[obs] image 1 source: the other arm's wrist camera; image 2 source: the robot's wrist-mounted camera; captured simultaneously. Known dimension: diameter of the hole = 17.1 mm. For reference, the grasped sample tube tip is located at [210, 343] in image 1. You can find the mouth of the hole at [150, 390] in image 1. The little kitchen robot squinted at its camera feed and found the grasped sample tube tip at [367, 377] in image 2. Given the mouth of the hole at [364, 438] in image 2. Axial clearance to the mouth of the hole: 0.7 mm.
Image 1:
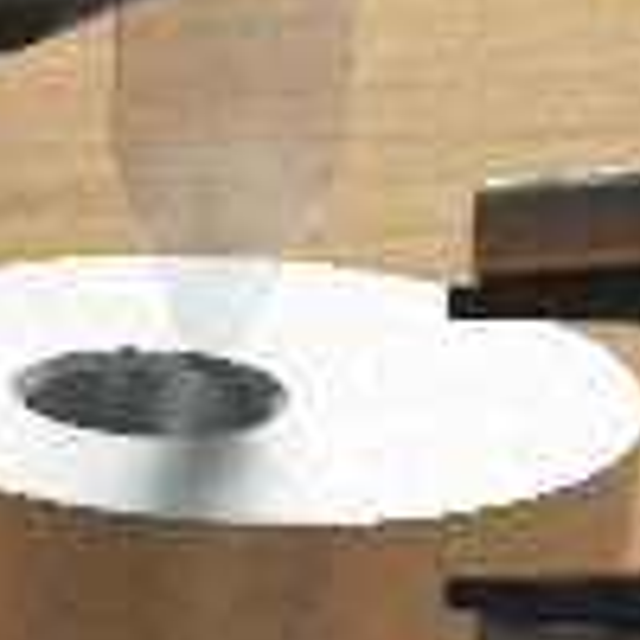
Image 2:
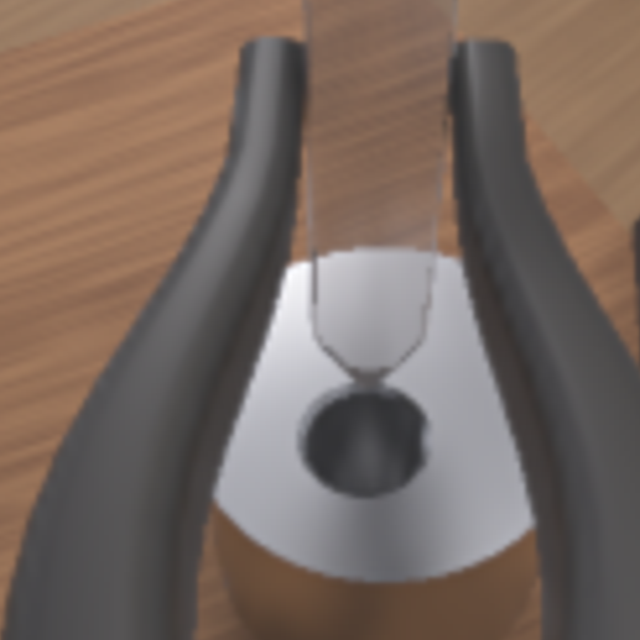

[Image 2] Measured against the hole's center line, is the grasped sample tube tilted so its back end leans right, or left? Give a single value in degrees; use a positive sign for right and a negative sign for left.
1

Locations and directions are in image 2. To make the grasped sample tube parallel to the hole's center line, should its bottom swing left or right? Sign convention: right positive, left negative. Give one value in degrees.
1

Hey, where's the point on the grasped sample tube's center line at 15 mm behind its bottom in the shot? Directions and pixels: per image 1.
[225, 138]

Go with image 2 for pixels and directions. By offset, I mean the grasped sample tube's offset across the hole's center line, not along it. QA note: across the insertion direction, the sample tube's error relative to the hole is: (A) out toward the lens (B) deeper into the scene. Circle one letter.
B

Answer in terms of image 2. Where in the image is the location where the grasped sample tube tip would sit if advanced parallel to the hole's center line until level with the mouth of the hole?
[367, 379]

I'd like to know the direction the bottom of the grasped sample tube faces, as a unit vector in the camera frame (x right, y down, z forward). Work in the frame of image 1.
[-0.03, 0.94, 0.34]

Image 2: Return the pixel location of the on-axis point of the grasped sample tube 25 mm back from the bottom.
[371, 274]

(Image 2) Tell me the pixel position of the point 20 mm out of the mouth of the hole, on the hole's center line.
[365, 362]

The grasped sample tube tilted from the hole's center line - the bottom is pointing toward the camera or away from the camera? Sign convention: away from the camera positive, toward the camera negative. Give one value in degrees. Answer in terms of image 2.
0

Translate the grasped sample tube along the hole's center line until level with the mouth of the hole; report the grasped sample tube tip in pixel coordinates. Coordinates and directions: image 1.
[209, 352]
